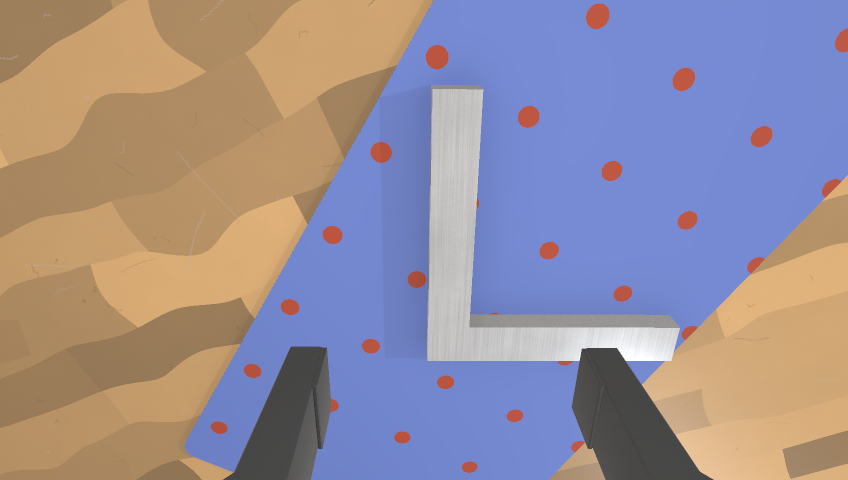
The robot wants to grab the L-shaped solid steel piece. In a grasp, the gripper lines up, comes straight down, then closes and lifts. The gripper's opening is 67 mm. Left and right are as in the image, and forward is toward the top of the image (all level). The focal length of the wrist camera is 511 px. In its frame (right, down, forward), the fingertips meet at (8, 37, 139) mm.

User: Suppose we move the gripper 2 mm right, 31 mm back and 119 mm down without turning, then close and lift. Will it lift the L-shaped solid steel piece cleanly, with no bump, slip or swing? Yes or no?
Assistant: Yes

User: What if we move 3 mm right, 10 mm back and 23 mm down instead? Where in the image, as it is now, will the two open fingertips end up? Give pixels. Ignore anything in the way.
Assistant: (352, 353) and (561, 354)

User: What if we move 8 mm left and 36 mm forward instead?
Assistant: (283, 259) and (560, 261)

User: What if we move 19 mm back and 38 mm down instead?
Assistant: (350, 348) and (539, 349)

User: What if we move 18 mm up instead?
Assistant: (317, 428) and (597, 428)
